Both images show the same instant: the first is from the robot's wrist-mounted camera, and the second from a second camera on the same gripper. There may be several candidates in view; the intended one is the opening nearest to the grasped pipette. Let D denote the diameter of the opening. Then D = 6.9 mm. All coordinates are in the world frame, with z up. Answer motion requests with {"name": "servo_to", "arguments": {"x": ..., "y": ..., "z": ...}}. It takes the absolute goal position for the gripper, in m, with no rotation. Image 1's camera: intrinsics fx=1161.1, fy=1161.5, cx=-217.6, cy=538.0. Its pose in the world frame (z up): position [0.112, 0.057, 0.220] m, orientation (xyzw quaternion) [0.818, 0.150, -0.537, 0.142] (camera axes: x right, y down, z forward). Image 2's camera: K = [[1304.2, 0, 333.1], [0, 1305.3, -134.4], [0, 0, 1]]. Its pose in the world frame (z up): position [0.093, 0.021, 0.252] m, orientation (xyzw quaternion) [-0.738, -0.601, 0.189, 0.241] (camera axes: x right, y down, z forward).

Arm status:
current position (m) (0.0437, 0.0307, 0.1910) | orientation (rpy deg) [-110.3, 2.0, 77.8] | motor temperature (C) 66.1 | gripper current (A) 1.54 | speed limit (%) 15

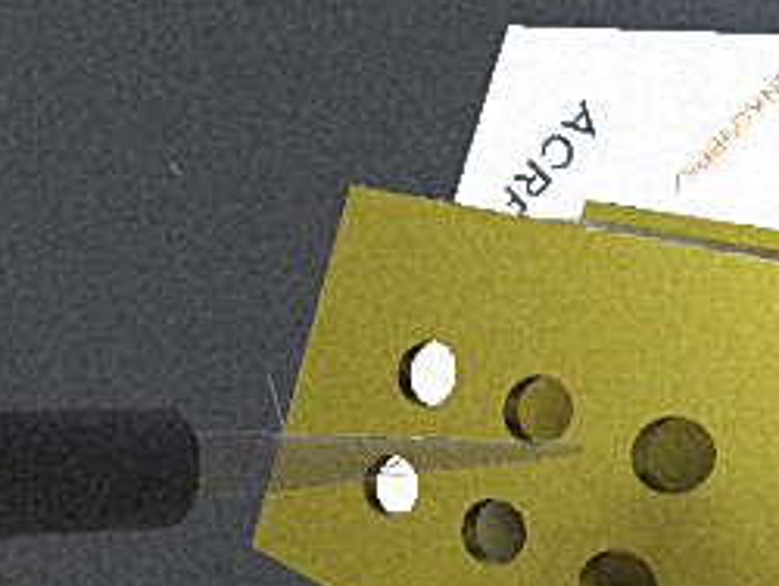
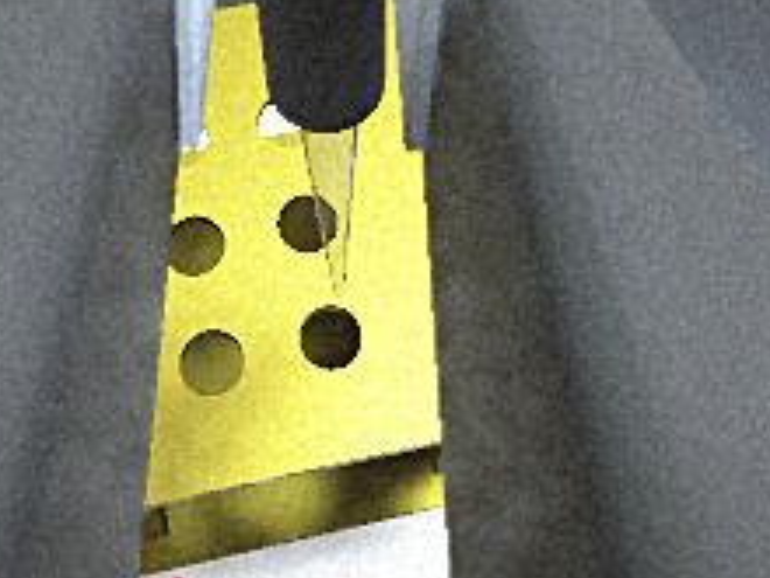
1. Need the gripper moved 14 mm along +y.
{"name": "servo_to", "arguments": {"x": 0.0437, "y": 0.0447, "z": 0.1910}}
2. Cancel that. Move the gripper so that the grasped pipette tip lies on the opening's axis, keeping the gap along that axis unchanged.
{"name": "servo_to", "arguments": {"x": 0.0444, "y": 0.0298, "z": 0.1910}}
